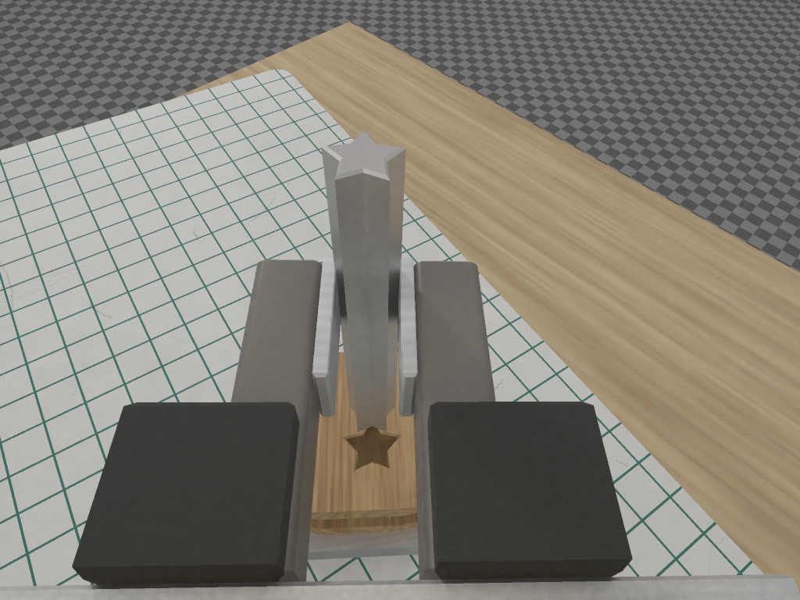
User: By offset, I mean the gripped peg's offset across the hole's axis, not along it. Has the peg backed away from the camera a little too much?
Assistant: Yes
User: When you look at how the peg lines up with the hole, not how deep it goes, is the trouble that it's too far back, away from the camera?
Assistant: Yes
